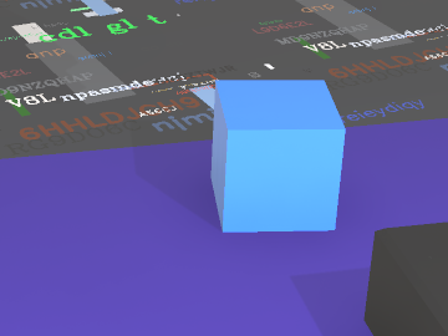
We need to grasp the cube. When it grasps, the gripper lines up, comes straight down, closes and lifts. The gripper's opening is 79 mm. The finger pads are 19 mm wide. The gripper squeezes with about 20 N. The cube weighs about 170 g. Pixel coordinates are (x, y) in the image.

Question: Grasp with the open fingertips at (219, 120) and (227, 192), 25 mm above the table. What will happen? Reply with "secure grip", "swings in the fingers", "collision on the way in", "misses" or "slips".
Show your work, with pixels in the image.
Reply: Way in: clear.
The fingers overlap it by 32 mm from their tips.
Width at the pads: 56 mm
Once gripped, the pads press on it head-on.
Weight: about 170 g
Center of mass: (274, 154), 26 mm horizontally from the middle of where it's gripped
The pads can hold that.
Answer: secure grip
